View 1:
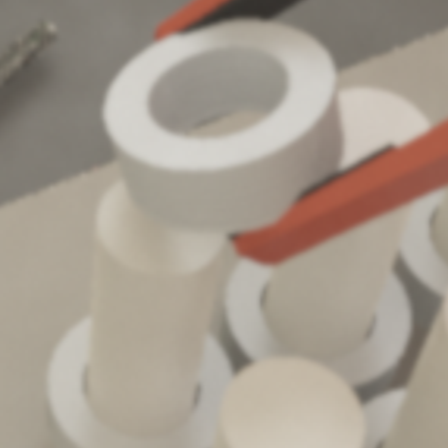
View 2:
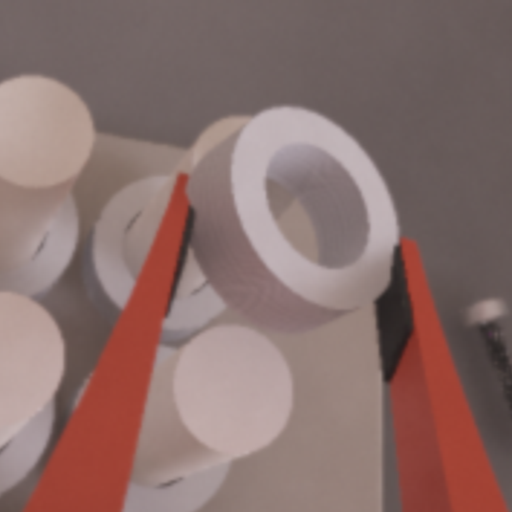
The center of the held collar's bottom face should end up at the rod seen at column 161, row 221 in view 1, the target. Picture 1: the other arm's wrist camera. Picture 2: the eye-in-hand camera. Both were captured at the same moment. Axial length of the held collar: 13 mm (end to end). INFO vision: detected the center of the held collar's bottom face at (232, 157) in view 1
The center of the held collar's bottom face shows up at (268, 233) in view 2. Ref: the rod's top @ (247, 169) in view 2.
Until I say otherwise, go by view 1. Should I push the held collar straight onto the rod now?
No. Tilt the held collar's rear end 17.0° to the right and 9.6° toward the viewer, pivoting on its lower end. Shift the held collar 8.8 mm to the left and 9.7 mm toward the viewer. Then slide it straight on.
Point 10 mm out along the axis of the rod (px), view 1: (167, 182)
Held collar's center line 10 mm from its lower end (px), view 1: (220, 106)
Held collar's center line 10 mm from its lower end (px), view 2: (307, 211)
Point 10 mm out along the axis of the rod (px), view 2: (266, 148)
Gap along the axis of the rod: 5.6 mm
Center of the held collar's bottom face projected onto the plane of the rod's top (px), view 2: (256, 243)
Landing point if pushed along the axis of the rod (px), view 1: (228, 179)
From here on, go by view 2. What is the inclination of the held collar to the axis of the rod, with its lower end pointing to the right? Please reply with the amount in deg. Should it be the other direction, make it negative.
-18.2
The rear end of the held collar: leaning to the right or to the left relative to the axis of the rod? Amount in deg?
Right, 18.2°
